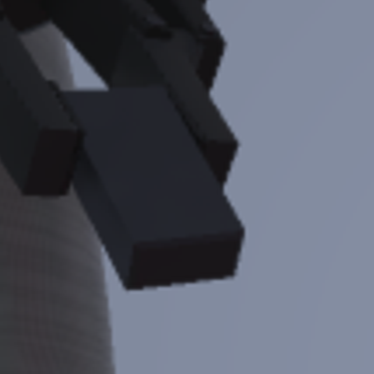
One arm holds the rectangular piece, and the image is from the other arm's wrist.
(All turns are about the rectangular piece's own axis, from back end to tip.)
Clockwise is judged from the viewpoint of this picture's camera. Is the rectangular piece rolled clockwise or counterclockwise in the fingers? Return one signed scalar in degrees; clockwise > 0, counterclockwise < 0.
-10

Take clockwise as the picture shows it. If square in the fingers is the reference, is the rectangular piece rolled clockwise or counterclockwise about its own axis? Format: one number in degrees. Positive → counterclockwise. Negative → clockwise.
10

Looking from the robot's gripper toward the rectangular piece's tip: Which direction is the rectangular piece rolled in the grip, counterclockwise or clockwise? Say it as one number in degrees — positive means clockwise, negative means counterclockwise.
10

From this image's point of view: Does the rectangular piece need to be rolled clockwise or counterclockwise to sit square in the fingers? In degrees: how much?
Clockwise, 10°
